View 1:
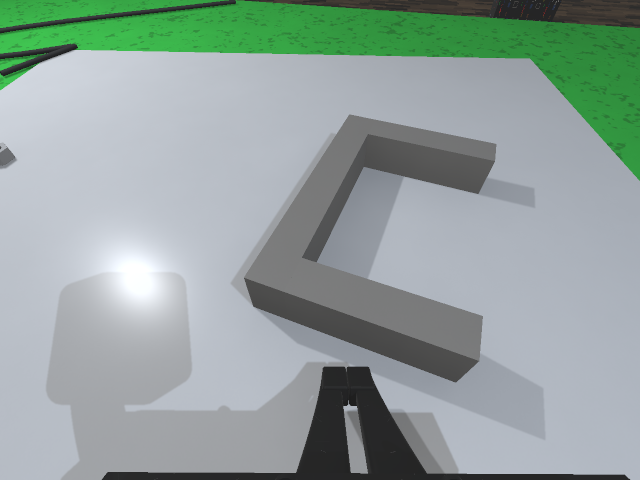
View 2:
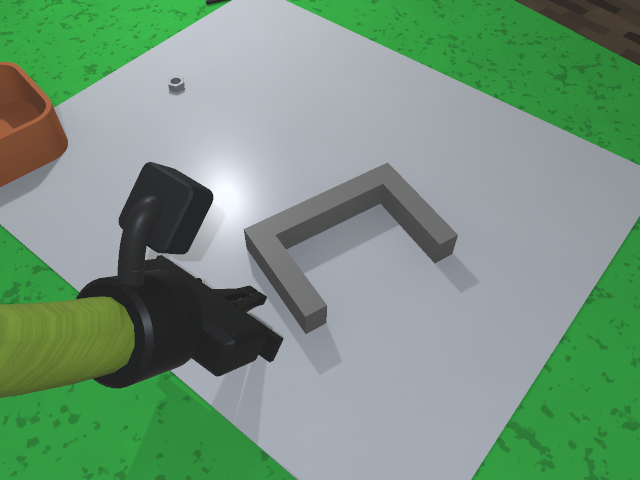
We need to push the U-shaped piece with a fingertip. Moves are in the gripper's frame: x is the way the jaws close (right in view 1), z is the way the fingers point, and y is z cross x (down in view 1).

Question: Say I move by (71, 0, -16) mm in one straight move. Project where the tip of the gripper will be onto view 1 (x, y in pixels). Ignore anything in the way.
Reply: (557, 400)

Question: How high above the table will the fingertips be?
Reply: 24 mm

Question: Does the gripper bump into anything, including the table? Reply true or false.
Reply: false

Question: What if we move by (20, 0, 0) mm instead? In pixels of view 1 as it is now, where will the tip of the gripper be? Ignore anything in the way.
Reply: (397, 375)

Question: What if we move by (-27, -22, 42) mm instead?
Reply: (287, 289)
